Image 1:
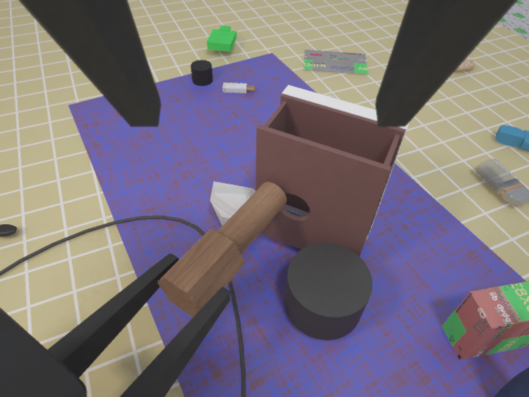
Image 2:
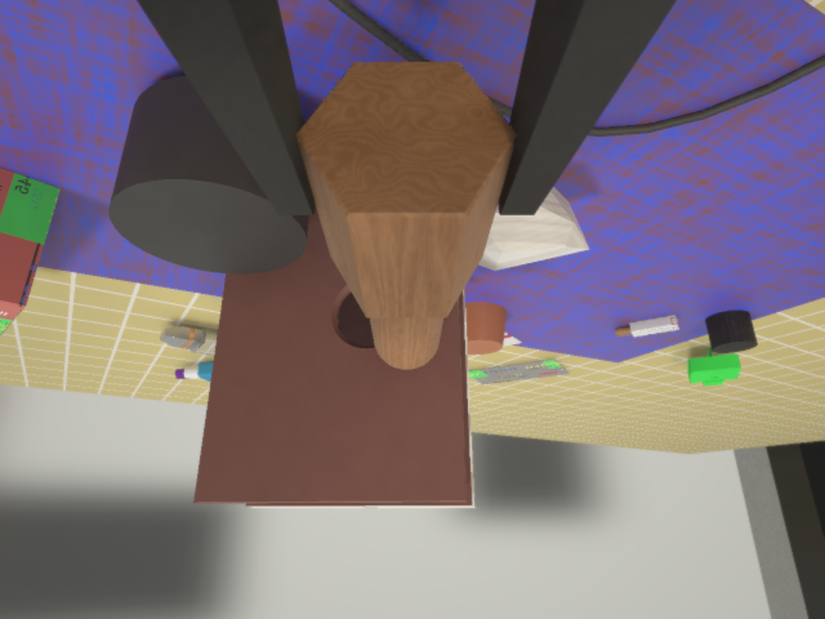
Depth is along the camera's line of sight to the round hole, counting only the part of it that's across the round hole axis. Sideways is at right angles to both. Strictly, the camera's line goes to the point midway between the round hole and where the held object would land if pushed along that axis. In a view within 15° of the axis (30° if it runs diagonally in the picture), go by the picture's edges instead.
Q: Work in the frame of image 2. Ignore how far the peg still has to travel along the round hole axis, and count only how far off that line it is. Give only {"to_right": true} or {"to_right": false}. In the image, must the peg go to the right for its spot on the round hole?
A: {"to_right": false}
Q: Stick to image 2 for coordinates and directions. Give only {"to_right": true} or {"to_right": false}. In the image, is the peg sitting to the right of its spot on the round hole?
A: {"to_right": true}
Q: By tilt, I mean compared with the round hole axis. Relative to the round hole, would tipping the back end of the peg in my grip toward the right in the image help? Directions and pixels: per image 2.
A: No
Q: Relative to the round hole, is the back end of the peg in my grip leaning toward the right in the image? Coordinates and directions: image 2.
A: Yes
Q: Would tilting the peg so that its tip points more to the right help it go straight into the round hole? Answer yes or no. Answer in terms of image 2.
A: yes
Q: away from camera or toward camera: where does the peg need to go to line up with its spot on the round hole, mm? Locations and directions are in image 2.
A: away from camera, 17 mm
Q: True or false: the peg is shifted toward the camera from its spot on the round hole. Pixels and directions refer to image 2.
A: True
